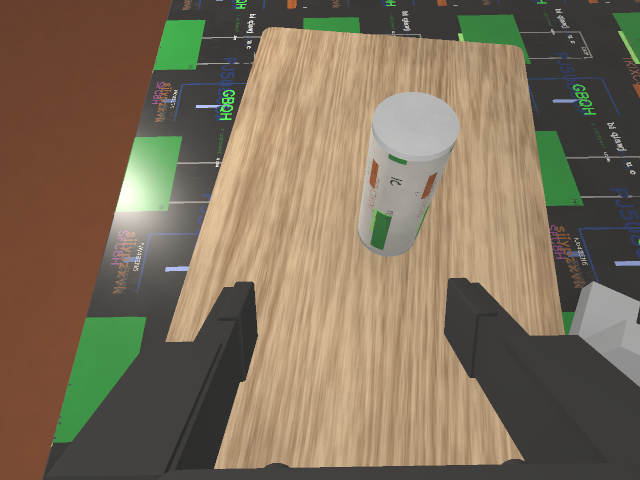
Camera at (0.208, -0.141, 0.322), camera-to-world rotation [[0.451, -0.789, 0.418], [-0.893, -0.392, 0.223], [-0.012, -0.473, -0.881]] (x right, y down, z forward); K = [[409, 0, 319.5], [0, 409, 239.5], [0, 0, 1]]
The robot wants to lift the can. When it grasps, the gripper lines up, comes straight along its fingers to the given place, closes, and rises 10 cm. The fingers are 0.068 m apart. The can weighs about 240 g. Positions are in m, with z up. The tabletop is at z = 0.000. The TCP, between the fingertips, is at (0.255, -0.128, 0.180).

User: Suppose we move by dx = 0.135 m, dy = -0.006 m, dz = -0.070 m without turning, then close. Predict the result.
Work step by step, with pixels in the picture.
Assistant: Open fingertips: (388, 169) and (494, 167)
Their height above the table: 0.110 m
Way in: a finger hits the can at (393, 154).
Answer: A finger hits the can on the way in.
